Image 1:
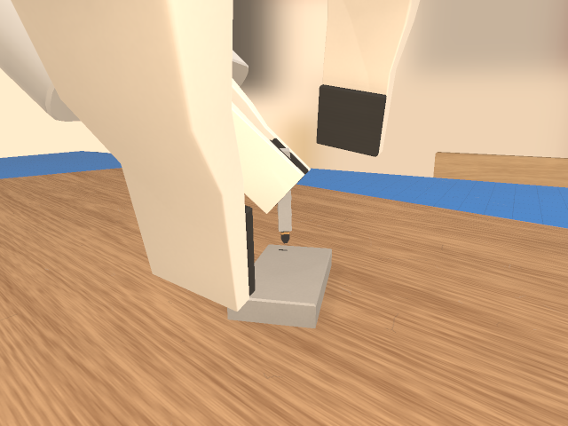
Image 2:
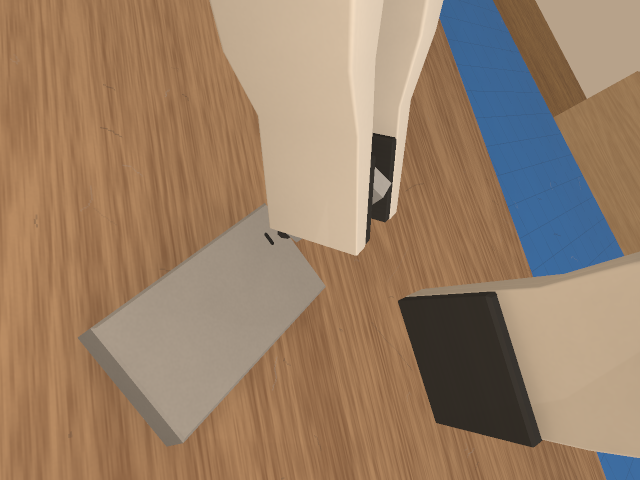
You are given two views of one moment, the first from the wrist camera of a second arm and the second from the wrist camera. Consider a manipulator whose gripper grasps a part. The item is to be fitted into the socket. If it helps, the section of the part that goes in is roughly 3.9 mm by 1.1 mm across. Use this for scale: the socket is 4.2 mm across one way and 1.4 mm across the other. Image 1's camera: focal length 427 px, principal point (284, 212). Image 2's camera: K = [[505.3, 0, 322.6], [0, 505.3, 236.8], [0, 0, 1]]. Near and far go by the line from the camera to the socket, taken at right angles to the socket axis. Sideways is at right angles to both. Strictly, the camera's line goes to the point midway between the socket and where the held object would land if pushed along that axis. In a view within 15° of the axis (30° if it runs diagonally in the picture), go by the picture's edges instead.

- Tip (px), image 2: (279, 235)
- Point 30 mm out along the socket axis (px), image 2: (341, 193)
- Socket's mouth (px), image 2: (269, 238)
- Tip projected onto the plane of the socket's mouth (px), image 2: (273, 239)
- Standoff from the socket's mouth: 3.0 mm

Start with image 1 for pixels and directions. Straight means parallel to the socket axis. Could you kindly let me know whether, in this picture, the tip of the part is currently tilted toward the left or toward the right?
The tip is tilted toward the right.

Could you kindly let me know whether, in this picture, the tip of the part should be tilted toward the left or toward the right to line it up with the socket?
The tip should be tilted toward the left.

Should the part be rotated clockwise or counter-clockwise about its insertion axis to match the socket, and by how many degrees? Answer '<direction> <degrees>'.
clockwise 15
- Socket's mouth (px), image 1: (283, 250)

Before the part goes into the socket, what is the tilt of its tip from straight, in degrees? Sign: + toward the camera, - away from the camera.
-13°

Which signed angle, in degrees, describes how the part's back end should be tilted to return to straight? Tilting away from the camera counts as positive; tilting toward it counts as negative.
+13°
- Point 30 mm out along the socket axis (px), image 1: (283, 185)
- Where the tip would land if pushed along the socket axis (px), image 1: (285, 249)

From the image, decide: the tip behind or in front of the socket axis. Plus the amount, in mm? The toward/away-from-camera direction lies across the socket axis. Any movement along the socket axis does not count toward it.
Behind, 0.9 mm

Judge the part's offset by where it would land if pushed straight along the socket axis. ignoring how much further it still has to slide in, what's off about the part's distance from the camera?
it's too far

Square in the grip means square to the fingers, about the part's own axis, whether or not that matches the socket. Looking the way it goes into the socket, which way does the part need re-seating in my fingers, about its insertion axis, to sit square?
Clockwise

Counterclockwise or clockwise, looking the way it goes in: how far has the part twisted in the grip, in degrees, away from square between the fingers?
counterclockwise, 15 degrees
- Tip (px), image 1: (285, 243)

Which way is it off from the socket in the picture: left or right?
Right
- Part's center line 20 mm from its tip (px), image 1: (284, 203)
